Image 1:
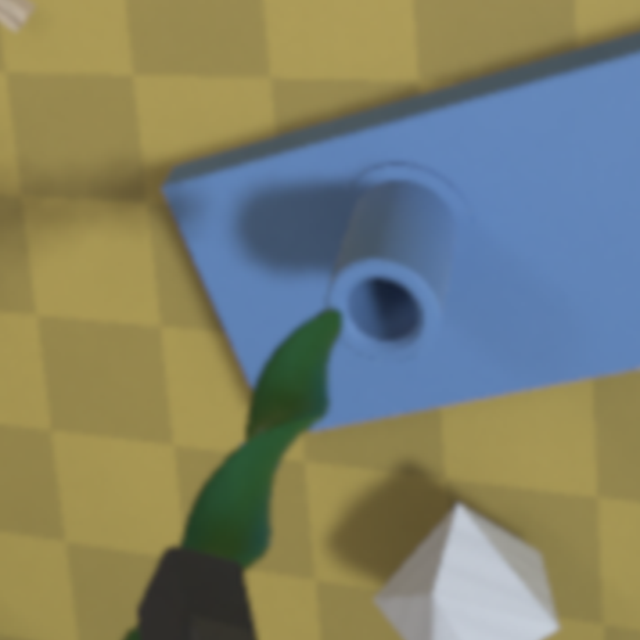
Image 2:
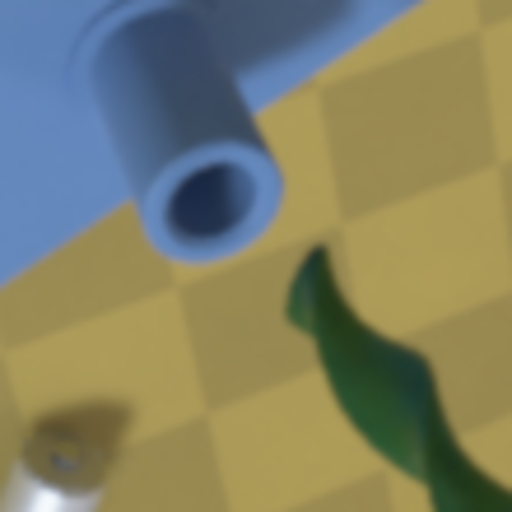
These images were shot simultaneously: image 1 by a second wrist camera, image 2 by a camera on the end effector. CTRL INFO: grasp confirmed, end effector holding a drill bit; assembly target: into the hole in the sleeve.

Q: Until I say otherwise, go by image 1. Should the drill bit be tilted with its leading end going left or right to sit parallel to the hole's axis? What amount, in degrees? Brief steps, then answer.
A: Leading end at (322, 332)
30 mm back along its center line: (236, 514)
If it were straight, that would be at (268, 495)
The difference has a component of 26.7 px left
At about 10.95 px/mm, that's 26.7 / 10.95 = 2.4 mm
Its rear end leans asin(2.4 / 30) = 5° that way, so its leading end points right
Answer: 5 deg left

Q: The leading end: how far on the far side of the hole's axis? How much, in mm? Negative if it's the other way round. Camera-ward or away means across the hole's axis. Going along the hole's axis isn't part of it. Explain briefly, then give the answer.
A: Image 1: leading end at (322, 332), hole at (381, 312)
Image 2: leading end at (307, 284), hole at (215, 205)
Let g be the gap along the axis, d the offset away from image 1's camera, and s the offset to the right in image 1
s ≈ -5.7 mm
In image 1 it looks 4.1 mm out along the axis: 0.51 g + 0.86 d + 0.03 s = 4.1
In image 2 it looks 9.7 mm out along the axis: 0.66 g - 0.67 d - 0.34 s = 9.7
Solving: g = 10.5 mm, d = -1.3 mm
Answer: -1.3

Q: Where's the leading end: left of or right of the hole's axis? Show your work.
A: Leading end at (322, 332), hole at (381, 312)
Gap along the axis ≈ 10.5 mm
Pushed straight in, it lands at (337, 286)
Its miss has a component of 49.9 px left
Scale that way ≈ 8.82 px/mm
Offset = 49.9 / 8.82 = 5.7 mm
Answer: left

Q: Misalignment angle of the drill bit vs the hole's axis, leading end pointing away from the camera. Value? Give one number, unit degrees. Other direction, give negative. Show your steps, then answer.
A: Leading end at (322, 332)
30 mm back along its center line: (236, 514)
If it were straight, that would be at (268, 495)
The difference has a component of 32.3 px farther from the camera
At about 8.69 px/mm, that's 32.3 / 8.69 = 3.7 mm
Its rear end leans asin(3.7 / 30) = 7° that way, so its leading end points closer to the camera
Answer: -7

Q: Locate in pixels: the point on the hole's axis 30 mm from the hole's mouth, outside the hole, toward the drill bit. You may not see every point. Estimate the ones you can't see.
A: (341, 463)

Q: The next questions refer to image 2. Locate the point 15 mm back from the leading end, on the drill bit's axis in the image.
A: (383, 383)

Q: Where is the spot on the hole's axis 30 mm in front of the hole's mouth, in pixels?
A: (322, 442)

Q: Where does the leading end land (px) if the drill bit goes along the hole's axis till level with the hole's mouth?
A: (271, 210)
